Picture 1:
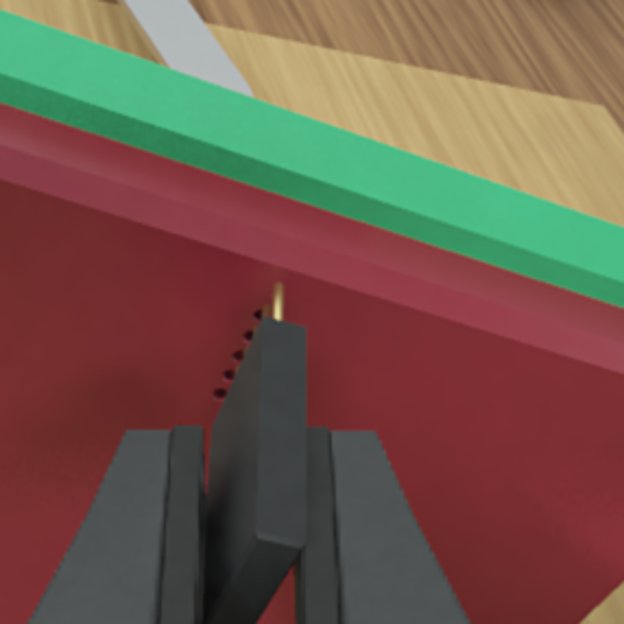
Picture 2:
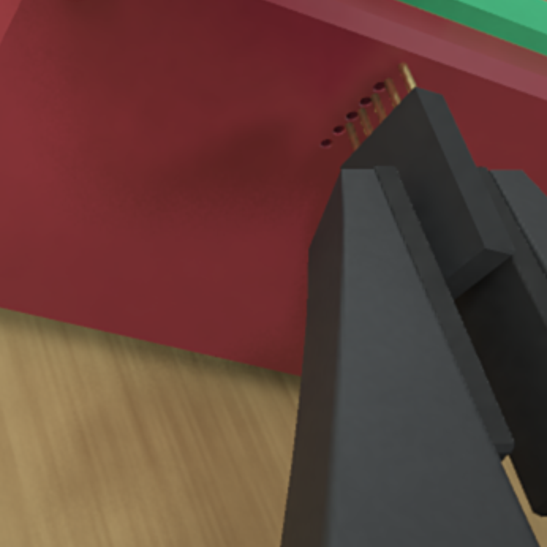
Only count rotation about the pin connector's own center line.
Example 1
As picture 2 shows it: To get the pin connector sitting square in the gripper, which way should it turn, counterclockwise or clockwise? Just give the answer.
Counterclockwise
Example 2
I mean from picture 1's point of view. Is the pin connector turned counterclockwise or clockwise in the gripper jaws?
Clockwise
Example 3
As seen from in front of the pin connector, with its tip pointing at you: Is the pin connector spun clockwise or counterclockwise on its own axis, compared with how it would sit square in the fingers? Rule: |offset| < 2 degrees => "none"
Counterclockwise
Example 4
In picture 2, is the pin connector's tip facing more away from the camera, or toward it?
Away
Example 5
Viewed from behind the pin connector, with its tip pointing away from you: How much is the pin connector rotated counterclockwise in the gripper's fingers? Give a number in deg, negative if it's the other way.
-18.0
